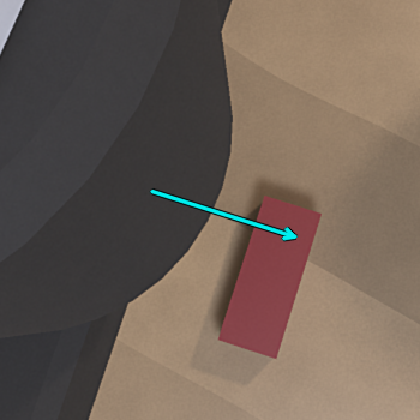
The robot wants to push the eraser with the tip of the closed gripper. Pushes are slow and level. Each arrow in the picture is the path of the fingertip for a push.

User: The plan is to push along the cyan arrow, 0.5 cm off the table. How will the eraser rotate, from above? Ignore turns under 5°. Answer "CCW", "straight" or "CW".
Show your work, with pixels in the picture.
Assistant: The push goes from (152, 191) to (294, 236).
In the picture, it goes mostly right.
The center of mass is at (270, 276).
The push's line passes above the center of mass.
Pushing right, above the center of mass, turns it clockwise.
Answer: CW
